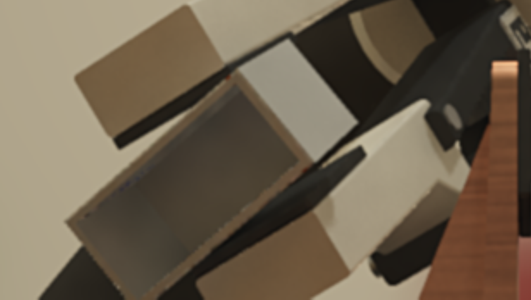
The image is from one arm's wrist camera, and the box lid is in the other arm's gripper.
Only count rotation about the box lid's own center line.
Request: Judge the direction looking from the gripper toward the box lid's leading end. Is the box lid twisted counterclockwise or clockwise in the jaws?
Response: clockwise

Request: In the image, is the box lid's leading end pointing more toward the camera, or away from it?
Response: toward

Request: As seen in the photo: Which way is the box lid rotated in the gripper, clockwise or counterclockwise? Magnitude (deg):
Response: counterclockwise, 9°

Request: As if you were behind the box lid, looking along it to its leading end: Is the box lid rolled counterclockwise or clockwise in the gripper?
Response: clockwise
